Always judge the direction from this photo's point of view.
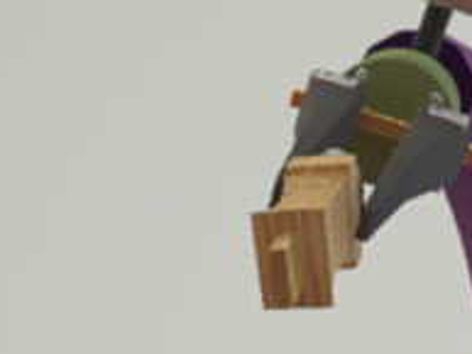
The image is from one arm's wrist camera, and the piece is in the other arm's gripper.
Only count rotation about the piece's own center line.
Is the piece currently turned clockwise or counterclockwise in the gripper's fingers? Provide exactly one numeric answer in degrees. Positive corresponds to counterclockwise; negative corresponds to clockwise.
21
